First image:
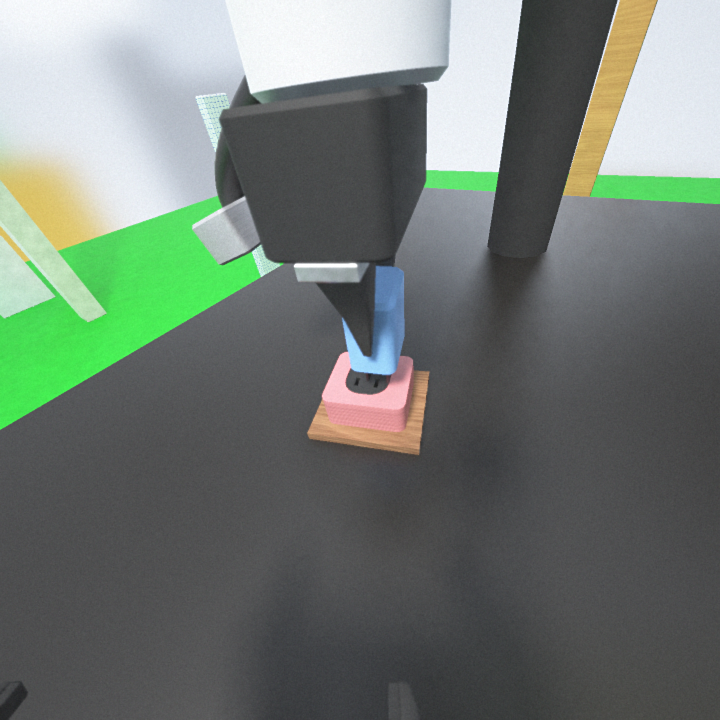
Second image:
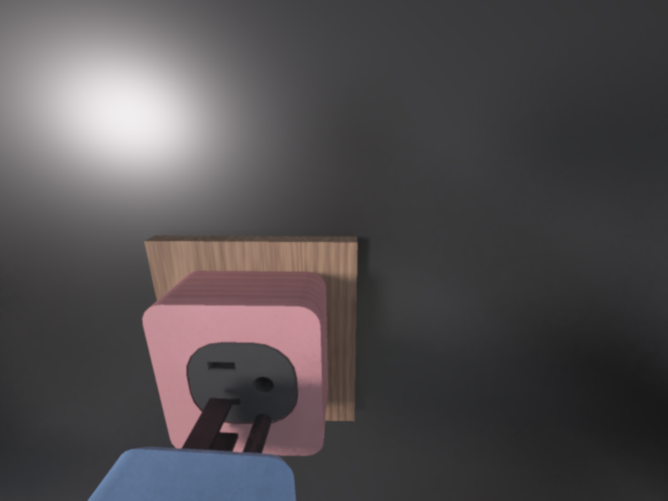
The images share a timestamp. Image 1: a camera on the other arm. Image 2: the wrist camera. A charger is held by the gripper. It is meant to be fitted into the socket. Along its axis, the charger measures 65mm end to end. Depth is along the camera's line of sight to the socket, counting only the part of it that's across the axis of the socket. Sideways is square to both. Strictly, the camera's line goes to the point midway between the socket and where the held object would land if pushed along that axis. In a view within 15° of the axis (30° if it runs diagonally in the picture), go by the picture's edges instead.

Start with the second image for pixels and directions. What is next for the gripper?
Tilt the charger's back end 3° closer to the camera, pivoting on its leading end. Move the charger 3 mm left and 7 mm closer to the camera. Then slide it straight in.
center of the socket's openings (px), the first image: [368, 376]
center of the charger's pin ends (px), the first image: [380, 373]
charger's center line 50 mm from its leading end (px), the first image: [375, 307]
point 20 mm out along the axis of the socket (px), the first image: [365, 353]
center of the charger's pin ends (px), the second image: [243, 417]
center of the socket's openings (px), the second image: [242, 385]
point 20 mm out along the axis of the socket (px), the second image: [214, 450]
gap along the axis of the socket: 4 mm
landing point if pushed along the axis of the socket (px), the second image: [246, 407]
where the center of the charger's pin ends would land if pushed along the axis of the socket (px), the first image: [380, 377]
